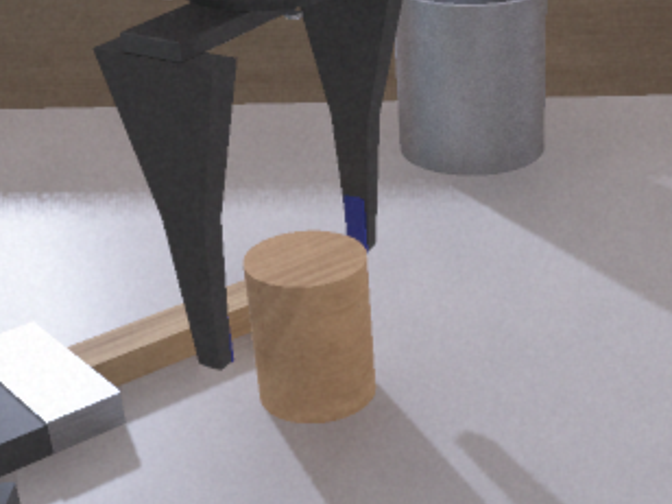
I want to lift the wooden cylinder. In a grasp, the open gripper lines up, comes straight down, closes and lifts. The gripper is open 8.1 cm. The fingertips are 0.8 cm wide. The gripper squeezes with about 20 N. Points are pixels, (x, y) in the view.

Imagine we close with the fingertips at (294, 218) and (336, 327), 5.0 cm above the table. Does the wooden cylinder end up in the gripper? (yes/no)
yes
